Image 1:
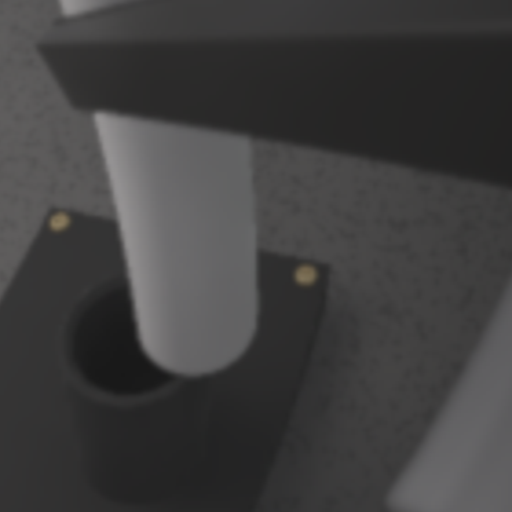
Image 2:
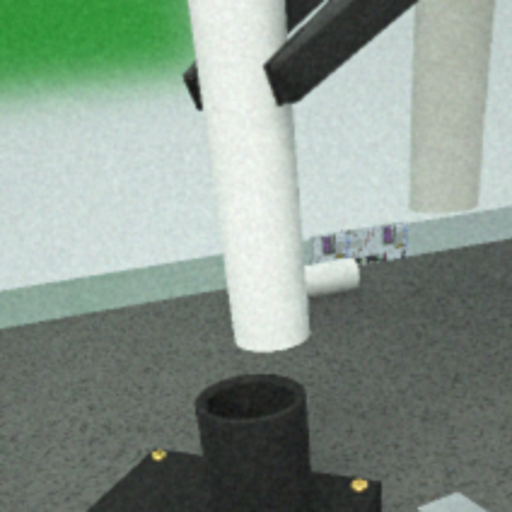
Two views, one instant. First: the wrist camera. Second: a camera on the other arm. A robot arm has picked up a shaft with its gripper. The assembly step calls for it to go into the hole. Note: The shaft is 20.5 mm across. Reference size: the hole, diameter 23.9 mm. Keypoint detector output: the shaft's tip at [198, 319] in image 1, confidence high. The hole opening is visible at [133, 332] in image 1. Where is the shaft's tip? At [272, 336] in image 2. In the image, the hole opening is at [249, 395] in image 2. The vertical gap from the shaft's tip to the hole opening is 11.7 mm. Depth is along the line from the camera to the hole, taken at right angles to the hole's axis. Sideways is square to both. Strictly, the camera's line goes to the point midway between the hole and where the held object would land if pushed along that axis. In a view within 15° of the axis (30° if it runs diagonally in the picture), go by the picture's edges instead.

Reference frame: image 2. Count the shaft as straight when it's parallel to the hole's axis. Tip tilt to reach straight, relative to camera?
2° toward the camera.

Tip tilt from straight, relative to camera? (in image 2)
2° away from the camera.

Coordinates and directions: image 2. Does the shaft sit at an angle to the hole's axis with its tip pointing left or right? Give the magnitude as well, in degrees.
Right, 1°

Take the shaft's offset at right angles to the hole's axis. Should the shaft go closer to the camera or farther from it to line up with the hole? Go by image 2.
Closer

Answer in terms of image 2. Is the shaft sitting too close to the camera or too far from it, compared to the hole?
Too far
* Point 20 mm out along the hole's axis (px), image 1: [124, 261]
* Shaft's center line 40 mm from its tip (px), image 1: [175, 134]
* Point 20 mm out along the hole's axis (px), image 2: [241, 323]
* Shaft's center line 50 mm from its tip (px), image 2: [251, 136]
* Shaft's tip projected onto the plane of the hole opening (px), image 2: [275, 375]
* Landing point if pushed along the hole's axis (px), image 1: [198, 360]

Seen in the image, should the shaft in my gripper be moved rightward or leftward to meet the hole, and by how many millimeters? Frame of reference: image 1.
Leftward, 12 mm

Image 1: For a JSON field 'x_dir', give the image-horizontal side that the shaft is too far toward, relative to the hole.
right
